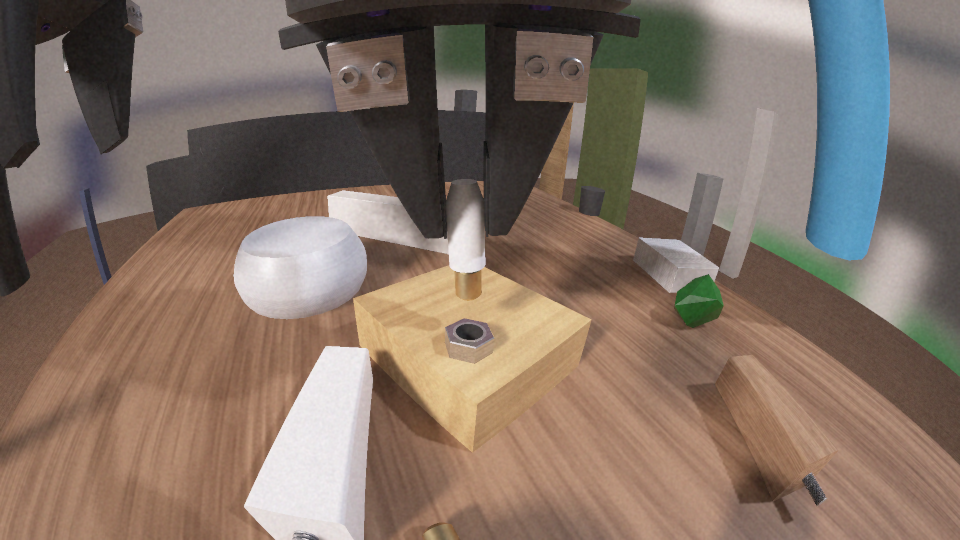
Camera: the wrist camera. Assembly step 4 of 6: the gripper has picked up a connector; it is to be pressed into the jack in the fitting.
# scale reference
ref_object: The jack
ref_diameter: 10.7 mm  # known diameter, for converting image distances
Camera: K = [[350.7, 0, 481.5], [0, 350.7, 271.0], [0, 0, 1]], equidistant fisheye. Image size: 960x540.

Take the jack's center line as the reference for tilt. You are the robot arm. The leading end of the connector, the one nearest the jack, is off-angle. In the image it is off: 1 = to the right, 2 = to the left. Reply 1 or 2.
1
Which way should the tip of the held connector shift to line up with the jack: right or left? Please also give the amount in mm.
1.2 mm right
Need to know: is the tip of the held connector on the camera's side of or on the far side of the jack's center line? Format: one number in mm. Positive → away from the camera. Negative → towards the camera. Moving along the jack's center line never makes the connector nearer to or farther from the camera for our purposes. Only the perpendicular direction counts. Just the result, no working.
9.7
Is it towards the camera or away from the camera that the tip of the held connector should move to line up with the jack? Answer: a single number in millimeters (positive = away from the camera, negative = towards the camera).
-9.7
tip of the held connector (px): [468, 295]
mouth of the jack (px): [469, 331]
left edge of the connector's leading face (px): [459, 295]
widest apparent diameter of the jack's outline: 28 px
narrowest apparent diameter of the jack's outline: 16 px
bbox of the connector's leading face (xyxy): [459, 291, 477, 300]
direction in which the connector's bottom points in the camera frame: [0.02, 0.88, 0.47]
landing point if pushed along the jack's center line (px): [467, 317]
